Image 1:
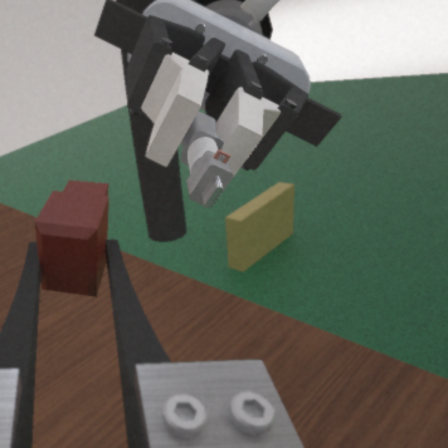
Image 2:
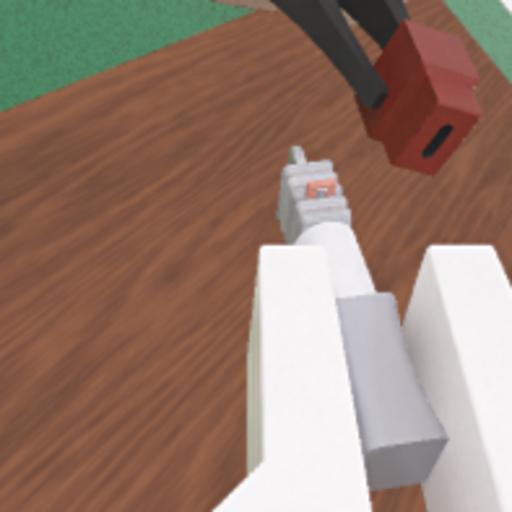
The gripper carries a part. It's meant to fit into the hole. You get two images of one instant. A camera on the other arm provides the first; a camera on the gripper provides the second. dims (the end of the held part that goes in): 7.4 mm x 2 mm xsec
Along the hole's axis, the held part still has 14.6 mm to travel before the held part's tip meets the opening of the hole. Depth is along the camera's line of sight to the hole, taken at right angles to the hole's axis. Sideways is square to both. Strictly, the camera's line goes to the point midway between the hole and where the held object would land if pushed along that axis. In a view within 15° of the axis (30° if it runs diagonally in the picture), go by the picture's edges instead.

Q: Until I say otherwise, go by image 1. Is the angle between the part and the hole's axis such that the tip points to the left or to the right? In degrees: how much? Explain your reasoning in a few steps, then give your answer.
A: Tip at (213, 198)
50 mm back along its center line: (196, 132)
If it were straight, that would be at (208, 132)
The difference has a component of 11.8 px to the left
At about 2.8 px/mm, that's 11.8 / 2.8 = 4.2 mm
Its rear end leans asin(4.2 / 50) = 5° that way, so its tip points to the right
Answer: Right, 5 degrees
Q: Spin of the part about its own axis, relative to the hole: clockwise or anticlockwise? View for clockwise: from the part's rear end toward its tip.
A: Anticlockwise
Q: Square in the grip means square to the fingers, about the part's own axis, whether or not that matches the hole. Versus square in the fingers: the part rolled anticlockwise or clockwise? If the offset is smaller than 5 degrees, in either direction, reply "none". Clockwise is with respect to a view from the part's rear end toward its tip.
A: none
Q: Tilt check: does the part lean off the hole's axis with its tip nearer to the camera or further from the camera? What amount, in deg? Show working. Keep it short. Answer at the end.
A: Tip at (213, 198)
50 mm back along its center line: (196, 132)
If it were straight, that would be at (208, 132)
The difference has a component of 1.1 px further from the camera
At about 2.76 px/mm, that's 1.1 / 2.76 = 0.4 mm
Its rear end leans asin(0.4 / 50) = 0° that way
Answer: 0 degrees
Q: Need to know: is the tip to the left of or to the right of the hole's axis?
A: Right
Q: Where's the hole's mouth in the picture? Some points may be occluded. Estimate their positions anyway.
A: (89, 208)
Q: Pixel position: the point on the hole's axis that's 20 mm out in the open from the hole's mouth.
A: (103, 173)
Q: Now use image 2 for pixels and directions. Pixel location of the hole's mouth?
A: (436, 141)
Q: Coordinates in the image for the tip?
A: (293, 162)
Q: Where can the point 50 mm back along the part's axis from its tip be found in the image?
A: (392, 442)
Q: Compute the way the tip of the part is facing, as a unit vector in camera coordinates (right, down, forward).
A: [-0.15, -0.79, 0.60]
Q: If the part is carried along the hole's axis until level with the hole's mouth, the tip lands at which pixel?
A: (278, 104)
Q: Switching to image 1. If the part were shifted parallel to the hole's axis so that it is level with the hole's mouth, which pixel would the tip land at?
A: (215, 227)
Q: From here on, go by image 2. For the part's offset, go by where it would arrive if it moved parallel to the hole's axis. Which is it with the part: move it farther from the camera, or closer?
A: Move it farther from the camera, 21.2 mm.
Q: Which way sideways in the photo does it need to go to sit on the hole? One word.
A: right
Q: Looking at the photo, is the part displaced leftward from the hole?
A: Yes
